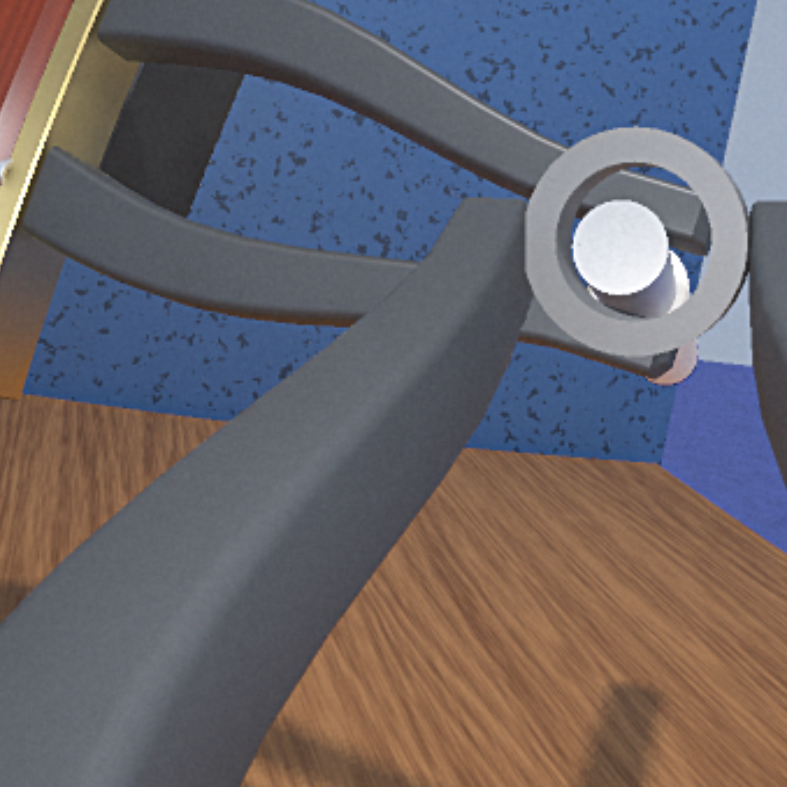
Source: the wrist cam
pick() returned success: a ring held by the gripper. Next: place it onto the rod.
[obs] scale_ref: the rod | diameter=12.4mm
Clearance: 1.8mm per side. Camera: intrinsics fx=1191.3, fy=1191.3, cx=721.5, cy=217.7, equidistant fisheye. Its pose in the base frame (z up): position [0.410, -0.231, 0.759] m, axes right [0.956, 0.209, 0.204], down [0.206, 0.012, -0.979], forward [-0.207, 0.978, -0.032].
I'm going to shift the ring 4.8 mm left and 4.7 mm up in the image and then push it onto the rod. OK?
Not yet. Swing the ring's tail end 6° right and 10° up in the image, pivoting on its leading end. Then make that move, and push it straight on.
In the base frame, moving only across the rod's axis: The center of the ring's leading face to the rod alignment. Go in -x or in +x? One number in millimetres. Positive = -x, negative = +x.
5.8
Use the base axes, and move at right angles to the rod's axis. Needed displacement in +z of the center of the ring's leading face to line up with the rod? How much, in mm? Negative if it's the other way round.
3.5
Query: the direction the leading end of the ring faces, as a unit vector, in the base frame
[-0.10, 0.99, -0.03]
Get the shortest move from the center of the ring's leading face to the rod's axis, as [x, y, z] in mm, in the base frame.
[-5.8, -0.1, 3.5]
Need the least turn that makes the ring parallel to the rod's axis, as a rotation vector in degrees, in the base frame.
[-12, -1, 4]
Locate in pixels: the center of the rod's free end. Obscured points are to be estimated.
(620, 247)
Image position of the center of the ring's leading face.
(644, 242)
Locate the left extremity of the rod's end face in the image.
(572, 246)
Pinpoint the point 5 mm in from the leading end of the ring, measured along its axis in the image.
(635, 241)
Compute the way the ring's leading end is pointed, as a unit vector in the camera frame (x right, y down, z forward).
[0.11, 0.03, 0.99]
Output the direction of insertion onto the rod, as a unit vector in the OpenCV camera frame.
[-0.01, 0.21, 0.98]
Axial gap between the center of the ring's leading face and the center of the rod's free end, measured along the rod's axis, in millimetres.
Unclear from nearly end-on: roughly 26 to 42 mm. A look from the side would settle it.
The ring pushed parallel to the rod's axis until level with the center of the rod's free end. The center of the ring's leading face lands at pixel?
(657, 282)
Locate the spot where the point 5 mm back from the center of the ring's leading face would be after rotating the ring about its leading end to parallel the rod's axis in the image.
(641, 232)
